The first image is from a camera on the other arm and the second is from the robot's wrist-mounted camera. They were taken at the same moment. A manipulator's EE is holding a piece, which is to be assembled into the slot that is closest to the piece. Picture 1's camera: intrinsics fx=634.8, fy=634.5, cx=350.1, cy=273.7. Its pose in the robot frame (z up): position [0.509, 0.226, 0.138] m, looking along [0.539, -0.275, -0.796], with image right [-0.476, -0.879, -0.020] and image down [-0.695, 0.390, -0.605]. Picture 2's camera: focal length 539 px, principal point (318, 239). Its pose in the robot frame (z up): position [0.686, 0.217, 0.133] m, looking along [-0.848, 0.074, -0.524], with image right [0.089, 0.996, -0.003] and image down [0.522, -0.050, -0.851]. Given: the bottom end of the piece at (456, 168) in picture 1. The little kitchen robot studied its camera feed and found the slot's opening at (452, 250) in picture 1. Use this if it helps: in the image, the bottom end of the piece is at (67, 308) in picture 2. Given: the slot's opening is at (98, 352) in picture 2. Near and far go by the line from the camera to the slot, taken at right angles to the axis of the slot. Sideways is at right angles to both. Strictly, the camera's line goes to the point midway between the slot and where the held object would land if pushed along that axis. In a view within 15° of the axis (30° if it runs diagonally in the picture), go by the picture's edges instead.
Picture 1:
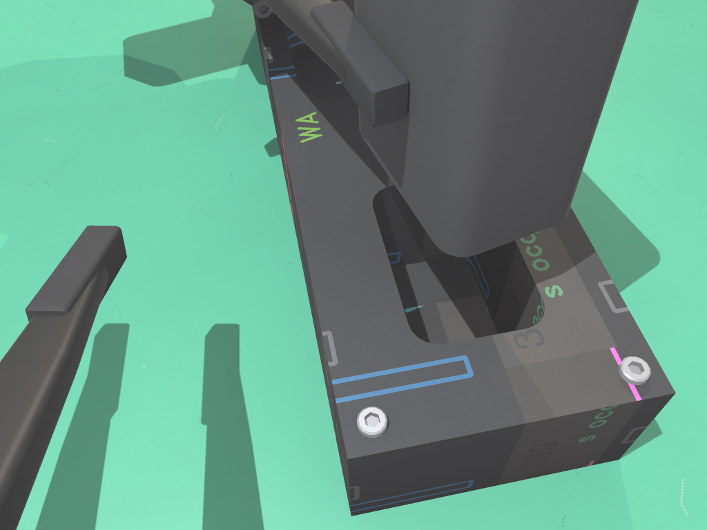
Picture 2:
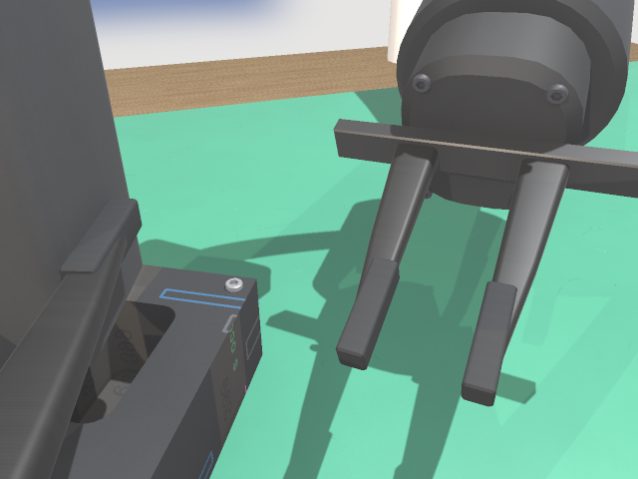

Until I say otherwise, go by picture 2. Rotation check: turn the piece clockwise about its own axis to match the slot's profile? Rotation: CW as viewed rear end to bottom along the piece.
Yes
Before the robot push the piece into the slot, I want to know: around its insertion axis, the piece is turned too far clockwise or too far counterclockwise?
Too far counterclockwise
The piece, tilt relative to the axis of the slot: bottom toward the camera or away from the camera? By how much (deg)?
Away, 1°
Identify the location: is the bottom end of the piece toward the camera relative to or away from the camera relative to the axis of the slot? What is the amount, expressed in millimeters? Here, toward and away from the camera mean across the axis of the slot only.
Toward, 3.8 mm
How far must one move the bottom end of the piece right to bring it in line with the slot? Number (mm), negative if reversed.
3.8
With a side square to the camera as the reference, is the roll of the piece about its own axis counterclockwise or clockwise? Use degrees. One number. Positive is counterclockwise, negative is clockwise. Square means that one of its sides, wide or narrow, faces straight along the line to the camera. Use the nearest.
-31
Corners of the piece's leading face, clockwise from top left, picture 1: (357, 125), (462, 93), (572, 217), (450, 262)
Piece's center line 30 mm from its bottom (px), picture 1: (473, 27)
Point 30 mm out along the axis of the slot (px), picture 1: (471, 143)
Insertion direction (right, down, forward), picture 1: [0.02, 0.60, 0.80]
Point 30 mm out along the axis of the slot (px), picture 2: (70, 257)
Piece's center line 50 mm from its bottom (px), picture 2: (4, 103)
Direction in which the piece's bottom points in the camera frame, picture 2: [-0.01, 0.84, 0.54]
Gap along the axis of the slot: 18.9 mm
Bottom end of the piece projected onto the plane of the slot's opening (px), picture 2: (85, 366)
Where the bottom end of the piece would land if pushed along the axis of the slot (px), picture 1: (447, 232)
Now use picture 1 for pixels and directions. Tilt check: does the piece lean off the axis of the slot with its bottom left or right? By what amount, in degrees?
Right, 1°
